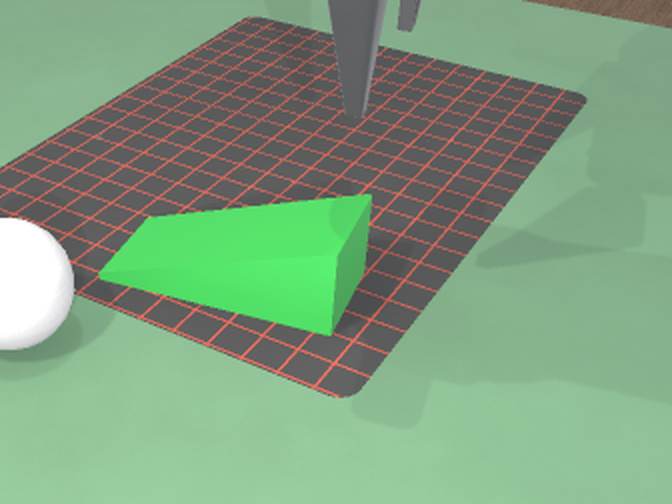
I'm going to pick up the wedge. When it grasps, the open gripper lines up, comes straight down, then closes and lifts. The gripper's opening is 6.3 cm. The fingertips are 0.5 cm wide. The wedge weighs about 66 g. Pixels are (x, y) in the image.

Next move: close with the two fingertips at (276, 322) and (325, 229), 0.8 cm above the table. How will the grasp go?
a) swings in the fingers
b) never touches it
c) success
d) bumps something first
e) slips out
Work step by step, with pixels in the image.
Way in: clear.
The fingers overlap it by 2.1 cm from their tips.
Width at the pads: 4.1 cm
Once gripped, the pads press on it head-on.
Weight: about 66 g
Center of mass: (264, 257), 1.5 cm horizontally from the middle of where it's gripped
The pads can hold that.
Answer: c
